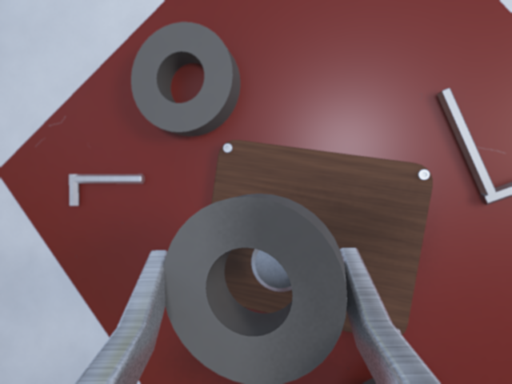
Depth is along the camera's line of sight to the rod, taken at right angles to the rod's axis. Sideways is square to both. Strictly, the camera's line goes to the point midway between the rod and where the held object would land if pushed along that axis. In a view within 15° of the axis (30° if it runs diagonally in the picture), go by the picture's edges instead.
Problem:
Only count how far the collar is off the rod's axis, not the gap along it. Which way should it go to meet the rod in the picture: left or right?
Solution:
Right

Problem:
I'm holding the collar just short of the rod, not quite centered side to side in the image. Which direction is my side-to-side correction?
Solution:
Rightward.

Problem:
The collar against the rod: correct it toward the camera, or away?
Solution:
toward the camera

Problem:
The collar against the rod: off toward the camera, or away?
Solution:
away

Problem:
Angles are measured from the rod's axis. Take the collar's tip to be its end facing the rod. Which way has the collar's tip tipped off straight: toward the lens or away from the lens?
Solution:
Toward the lens, by 3°.

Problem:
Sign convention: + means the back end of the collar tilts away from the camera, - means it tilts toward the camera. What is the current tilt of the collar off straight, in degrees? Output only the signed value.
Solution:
+3

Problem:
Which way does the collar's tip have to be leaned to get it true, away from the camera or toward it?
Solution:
Away
